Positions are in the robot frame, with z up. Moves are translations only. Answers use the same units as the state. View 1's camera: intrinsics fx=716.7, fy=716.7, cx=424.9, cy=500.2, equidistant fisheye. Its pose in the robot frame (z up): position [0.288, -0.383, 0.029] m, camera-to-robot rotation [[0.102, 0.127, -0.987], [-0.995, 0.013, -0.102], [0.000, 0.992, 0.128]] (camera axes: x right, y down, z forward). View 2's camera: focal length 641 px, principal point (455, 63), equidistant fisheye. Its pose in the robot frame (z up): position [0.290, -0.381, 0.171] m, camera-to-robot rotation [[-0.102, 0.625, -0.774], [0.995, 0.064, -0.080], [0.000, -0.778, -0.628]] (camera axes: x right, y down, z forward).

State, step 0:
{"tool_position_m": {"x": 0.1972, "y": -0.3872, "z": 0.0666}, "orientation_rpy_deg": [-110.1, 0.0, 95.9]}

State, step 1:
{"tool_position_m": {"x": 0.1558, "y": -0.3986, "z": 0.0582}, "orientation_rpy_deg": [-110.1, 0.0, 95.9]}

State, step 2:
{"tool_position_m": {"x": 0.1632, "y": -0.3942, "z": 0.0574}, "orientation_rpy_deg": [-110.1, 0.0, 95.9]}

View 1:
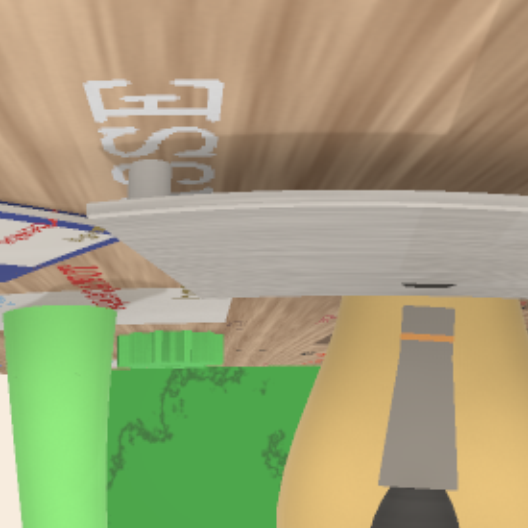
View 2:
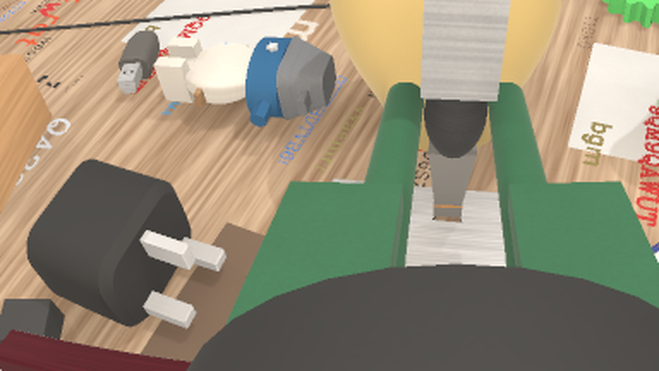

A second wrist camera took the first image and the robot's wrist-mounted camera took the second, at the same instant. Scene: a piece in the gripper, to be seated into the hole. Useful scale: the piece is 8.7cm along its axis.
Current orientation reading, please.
[-110.1, 0.0, 95.9]

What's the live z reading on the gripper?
0.0574
